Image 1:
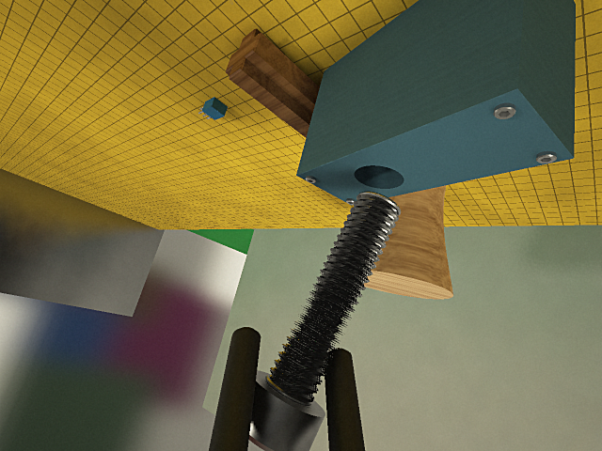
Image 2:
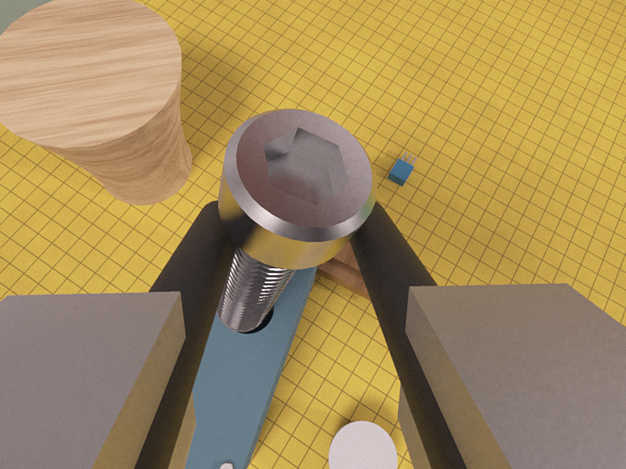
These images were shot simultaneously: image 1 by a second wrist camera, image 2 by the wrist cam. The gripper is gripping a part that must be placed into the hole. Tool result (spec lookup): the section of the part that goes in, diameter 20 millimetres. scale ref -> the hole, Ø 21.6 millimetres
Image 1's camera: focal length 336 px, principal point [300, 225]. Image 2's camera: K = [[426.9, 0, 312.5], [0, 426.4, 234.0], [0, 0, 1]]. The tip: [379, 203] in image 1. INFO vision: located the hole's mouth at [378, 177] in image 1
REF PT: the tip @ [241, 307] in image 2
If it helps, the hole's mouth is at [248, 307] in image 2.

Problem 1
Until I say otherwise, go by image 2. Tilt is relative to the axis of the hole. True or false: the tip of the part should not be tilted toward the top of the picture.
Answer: False
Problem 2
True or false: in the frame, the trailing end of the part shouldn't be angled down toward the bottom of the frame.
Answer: False
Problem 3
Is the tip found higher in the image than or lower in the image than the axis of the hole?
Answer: lower
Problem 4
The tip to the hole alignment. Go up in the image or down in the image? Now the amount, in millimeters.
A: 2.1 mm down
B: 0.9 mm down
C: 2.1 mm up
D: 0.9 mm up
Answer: C
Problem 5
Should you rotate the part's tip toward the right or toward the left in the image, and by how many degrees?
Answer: Toward the right, 12.6°
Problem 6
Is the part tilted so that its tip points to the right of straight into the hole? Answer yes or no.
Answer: no
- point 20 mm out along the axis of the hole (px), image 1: [370, 220]
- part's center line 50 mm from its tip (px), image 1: [327, 311]
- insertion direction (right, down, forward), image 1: [0.24, -0.93, 0.28]
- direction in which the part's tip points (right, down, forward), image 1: [0.46, -0.86, 0.22]
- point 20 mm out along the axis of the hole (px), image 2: [244, 298]
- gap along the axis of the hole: 12.1 mm
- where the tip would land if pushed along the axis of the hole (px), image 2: [244, 312]
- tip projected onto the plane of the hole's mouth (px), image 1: [384, 177]
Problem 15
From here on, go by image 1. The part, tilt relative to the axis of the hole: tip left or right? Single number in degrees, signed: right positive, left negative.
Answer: 14.0
